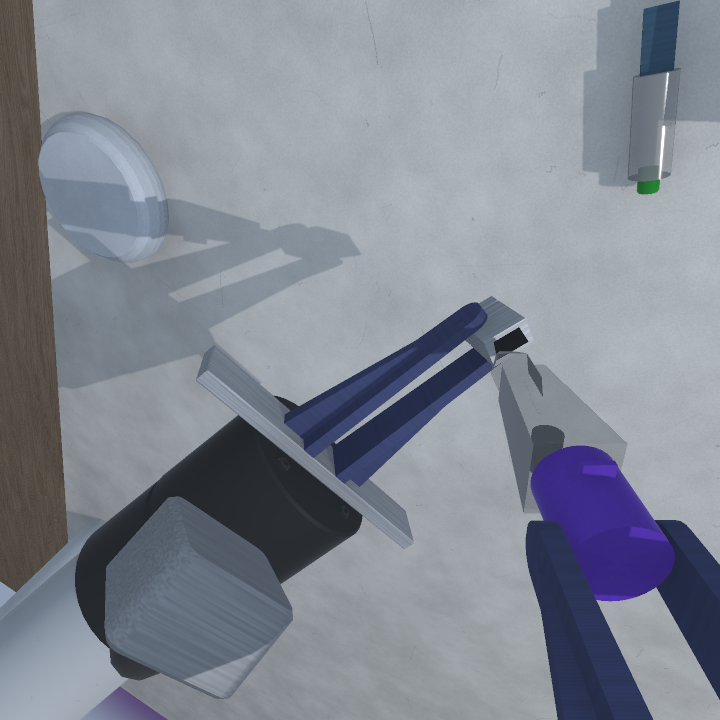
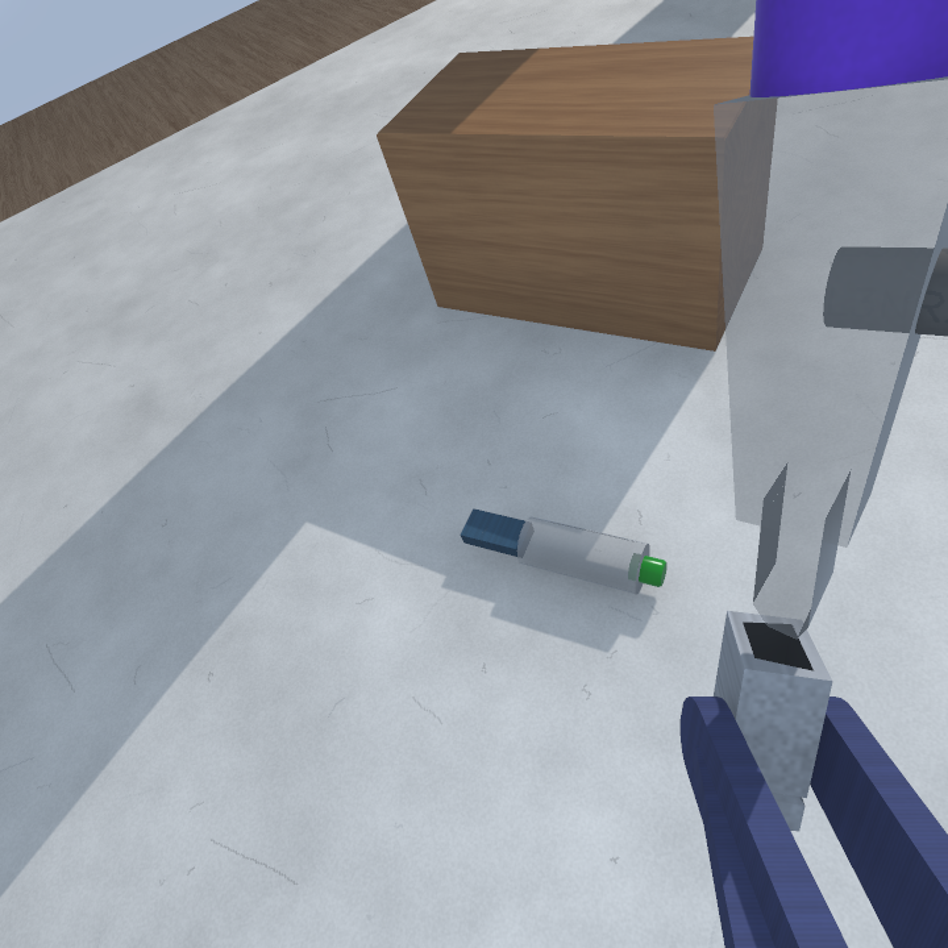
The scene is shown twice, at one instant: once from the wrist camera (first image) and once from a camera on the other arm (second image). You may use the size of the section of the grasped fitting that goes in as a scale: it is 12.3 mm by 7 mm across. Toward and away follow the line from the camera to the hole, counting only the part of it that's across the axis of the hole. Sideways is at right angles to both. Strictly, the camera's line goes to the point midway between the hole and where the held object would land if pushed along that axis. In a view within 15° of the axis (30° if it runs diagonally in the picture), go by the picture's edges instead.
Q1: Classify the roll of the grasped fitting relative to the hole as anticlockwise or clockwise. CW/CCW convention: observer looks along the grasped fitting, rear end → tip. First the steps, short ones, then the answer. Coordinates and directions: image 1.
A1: Across its tip, its midline runs from [496, 356] to [517, 356]
Matched to the hole, that would run from [497, 360] to [516, 352]
So it's rolled about 26° clockwise
Answer: Clockwise
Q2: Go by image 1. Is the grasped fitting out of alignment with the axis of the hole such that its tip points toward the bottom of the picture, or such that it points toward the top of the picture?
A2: Up
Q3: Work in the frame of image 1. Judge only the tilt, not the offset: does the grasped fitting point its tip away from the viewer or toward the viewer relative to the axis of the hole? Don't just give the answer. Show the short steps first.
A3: Tip at [506, 356]
50 mm back along its center line: [554, 444]
If it were straight, that would be at [605, 439]
The difference has a component of 27.6 px toward the viewer
At about 2.87 px/mm, that's 27.6 / 2.87 = 9.6 mm
Its rear end leans asin(9.6 / 50) = 11° that way, so its tip points away from the viewer
Answer: Away
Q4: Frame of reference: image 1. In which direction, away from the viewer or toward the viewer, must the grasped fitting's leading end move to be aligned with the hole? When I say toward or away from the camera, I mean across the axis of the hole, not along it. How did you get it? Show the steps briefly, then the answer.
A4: Image 1: tip at [506, 356], hole at [509, 342]
Image 2: tip at [788, 618], hole at [775, 642]
Let g be the gap along the axis, d the offset away from image 1's camera, and s the offset downward in image 1
s ≈ 4.2 mm
In image 1 it looks 2.3 mm out along the axis: 0.61 g + 0.79 d - 0.01 s = 2.3
In image 2 it looks 3.5 mm out along the axis: 0.88 g + 0.3 d - 0.36 s = 3.5
Solving: g = 6.4 mm, d = -1.9 mm
Answer: Away
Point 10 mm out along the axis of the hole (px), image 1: [524, 354]
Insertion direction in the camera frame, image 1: [-0.23, -0.41, 0.88]
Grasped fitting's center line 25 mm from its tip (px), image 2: [810, 457]
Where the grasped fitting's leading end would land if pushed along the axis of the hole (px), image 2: [780, 660]
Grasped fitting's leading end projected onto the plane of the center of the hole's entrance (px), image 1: [497, 349]
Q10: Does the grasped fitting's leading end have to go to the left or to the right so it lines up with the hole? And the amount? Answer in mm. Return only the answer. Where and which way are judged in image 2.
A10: Left, 1.1 mm
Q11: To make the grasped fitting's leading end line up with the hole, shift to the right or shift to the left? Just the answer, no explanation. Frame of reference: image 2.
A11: Left
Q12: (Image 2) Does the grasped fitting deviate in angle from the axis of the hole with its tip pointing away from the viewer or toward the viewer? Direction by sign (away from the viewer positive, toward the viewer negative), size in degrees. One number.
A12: 15
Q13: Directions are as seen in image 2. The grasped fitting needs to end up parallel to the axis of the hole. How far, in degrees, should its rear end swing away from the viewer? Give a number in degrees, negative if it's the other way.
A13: 15
